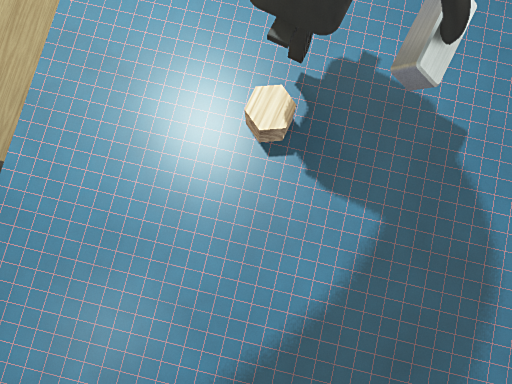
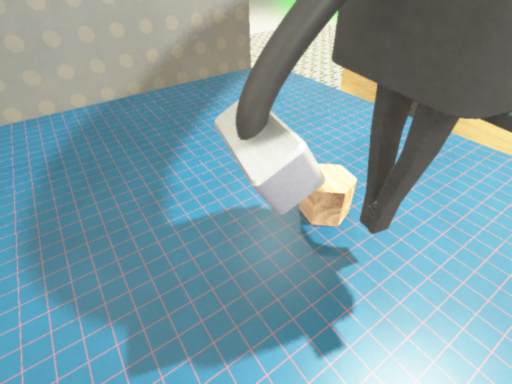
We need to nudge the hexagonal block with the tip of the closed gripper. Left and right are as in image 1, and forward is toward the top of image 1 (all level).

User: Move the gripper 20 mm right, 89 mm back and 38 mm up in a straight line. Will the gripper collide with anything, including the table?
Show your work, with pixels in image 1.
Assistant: Path of the gripper's tip: (297, 53) to (331, 135)
Height above the table: 36 mm to 75 mm
Nothing is in the way.
Answer: No
